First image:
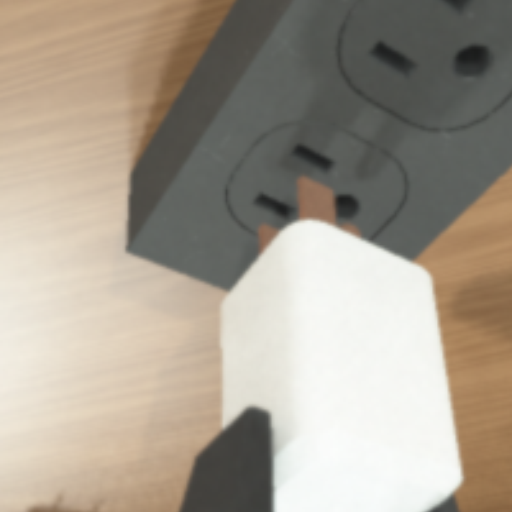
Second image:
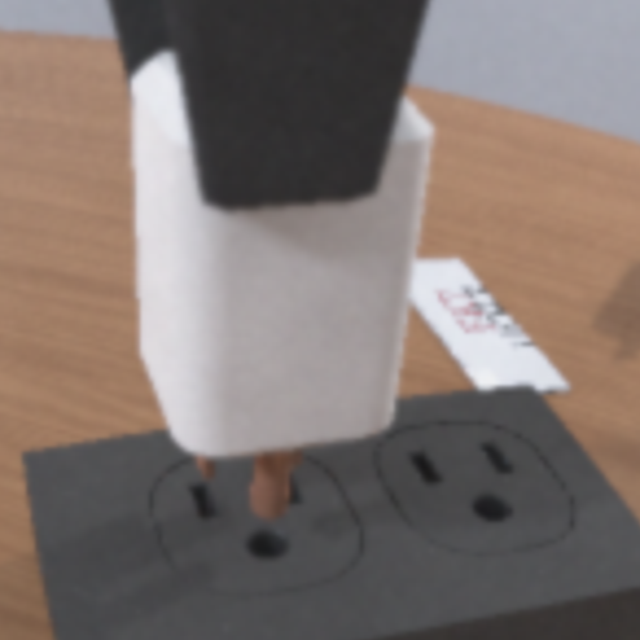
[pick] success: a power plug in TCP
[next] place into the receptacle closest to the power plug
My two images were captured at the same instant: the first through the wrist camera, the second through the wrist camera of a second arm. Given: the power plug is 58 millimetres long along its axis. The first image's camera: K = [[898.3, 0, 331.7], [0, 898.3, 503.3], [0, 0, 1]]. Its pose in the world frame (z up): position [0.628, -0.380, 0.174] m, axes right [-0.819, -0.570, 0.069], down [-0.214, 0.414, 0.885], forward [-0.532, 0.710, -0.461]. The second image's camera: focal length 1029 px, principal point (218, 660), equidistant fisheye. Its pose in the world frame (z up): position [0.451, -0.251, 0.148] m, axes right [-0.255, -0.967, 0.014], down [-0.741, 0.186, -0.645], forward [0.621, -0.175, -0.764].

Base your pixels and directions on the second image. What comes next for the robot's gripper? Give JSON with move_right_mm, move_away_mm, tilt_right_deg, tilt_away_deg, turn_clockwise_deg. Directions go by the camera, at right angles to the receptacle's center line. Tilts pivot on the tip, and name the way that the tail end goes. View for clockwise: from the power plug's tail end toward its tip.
{"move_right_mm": 0.0, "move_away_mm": -0.1, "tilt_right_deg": 0, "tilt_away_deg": 0, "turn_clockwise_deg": 0}

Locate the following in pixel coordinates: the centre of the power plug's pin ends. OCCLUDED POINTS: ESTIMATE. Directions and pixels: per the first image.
(319, 219)

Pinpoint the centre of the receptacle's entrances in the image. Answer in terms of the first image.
(317, 195)

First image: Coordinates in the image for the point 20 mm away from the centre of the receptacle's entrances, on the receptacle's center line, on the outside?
(324, 279)

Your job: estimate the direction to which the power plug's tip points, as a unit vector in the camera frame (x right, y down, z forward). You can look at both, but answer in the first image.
[-0.07, -0.88, 0.46]

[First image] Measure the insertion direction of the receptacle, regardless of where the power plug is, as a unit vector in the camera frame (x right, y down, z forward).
[-0.07, -0.88, 0.46]

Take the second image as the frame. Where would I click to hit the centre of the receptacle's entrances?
(255, 516)

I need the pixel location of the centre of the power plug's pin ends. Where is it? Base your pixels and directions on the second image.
(257, 483)

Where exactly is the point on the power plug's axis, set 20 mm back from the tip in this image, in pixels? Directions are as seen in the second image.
(263, 363)

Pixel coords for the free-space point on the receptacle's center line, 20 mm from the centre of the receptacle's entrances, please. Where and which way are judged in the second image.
(261, 402)

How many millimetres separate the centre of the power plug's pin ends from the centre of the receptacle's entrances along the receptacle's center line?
6.1 mm

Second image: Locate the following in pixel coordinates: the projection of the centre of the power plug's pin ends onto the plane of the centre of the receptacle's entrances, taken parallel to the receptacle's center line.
(255, 515)

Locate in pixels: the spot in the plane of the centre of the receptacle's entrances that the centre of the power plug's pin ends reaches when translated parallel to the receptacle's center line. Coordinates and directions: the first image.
(317, 194)
